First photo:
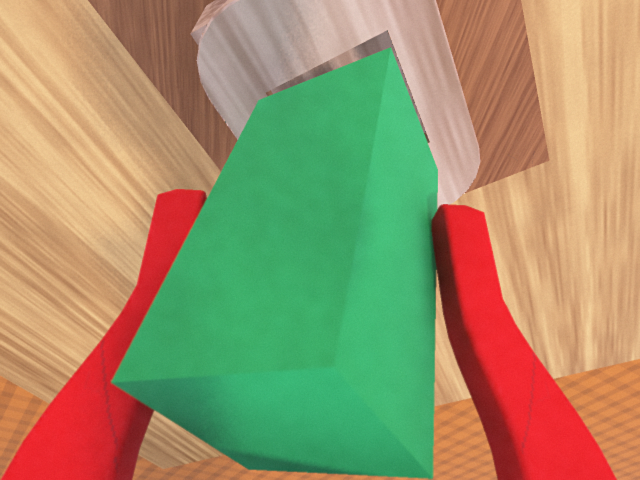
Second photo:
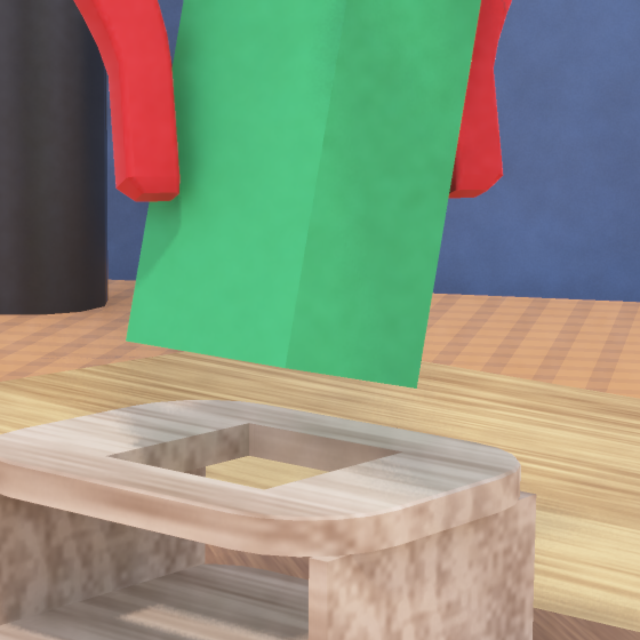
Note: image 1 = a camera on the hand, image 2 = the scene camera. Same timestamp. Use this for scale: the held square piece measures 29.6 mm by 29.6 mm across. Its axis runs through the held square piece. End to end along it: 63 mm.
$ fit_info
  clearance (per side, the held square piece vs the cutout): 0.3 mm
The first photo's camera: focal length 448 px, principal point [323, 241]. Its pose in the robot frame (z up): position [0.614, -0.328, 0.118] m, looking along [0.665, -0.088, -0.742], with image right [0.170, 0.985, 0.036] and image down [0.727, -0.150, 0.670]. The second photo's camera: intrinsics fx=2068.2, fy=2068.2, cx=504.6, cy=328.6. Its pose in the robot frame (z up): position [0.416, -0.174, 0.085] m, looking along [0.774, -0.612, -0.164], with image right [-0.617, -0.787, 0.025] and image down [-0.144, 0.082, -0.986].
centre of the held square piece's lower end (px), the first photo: [350, 135]
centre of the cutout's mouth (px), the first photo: [351, 118]
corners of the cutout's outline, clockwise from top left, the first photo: [265, 92], [387, 30], [429, 142], [323, 187]
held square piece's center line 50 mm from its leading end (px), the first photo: [302, 337]
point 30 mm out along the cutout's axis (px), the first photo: [364, 191]
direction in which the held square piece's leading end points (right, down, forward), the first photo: [0.18, -0.73, 0.66]
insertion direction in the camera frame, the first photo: [-0.04, -0.67, 0.74]
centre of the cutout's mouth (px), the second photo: [256, 454]
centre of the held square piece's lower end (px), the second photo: [273, 365]
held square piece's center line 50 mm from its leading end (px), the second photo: [331, 19]
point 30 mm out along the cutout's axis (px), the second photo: [257, 247]
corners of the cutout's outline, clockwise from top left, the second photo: [105, 456], [249, 423], [403, 452], [264, 489]
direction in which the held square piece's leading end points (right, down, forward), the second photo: [-0.16, 0.99, -0.03]
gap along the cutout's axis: 1.34 cm
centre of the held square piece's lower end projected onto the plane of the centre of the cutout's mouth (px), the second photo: [272, 457]
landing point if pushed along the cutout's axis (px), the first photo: [346, 108]
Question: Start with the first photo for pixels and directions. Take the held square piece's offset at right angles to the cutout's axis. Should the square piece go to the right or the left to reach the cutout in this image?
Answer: The right
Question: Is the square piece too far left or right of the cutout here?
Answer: left
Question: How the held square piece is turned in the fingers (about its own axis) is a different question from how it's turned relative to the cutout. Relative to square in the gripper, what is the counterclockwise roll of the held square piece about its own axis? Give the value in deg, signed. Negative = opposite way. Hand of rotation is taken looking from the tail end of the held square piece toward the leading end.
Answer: 32
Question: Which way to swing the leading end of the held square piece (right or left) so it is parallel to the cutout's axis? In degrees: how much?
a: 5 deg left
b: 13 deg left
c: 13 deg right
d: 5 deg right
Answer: b
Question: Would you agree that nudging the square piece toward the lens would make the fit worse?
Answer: Yes
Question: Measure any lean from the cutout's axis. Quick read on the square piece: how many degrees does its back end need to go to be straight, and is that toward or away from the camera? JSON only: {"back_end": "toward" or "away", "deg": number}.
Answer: {"back_end": "toward", "deg": 3}
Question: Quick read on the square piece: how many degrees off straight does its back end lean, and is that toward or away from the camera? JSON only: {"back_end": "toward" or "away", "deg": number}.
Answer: {"back_end": "away", "deg": 3}
